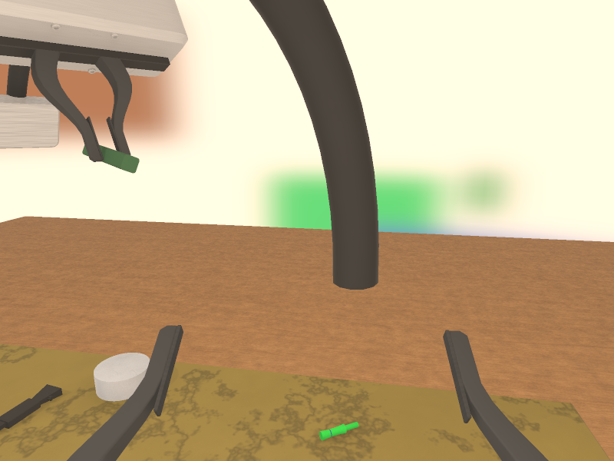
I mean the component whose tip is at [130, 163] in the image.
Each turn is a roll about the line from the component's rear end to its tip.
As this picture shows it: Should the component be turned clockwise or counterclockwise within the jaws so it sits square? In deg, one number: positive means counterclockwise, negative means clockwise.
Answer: 22.6
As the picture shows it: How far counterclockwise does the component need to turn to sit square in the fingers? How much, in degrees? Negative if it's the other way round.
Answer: 22.6
